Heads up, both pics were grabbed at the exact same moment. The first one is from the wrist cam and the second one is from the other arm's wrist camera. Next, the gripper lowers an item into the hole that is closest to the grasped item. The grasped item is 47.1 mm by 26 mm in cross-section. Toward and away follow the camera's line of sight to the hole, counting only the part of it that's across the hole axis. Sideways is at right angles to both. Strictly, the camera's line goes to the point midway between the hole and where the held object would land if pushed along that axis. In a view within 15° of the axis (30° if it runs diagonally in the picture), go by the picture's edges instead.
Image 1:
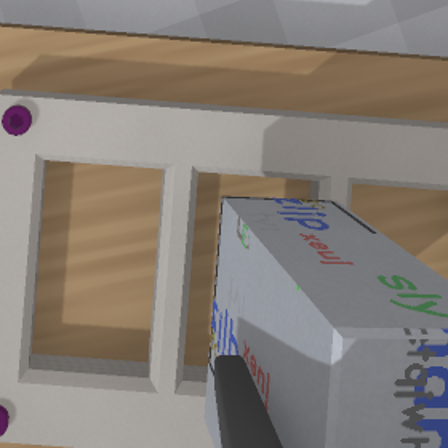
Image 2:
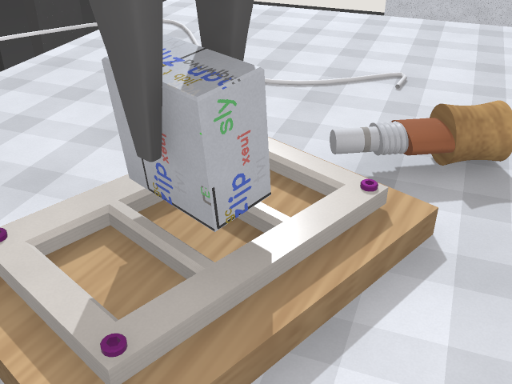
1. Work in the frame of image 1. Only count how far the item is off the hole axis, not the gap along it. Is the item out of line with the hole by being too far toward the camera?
Yes
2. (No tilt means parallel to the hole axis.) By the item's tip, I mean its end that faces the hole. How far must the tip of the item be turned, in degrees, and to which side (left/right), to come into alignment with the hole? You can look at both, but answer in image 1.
6 degrees, right
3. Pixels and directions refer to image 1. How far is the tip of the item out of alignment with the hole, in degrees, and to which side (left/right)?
6 degrees, left
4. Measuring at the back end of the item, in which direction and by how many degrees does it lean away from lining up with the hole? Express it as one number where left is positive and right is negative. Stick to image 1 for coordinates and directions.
-6°
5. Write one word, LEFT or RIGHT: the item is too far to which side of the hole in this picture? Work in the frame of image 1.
RIGHT
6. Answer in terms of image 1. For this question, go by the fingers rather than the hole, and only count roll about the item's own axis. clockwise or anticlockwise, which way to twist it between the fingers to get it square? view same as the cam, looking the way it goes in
anticlockwise
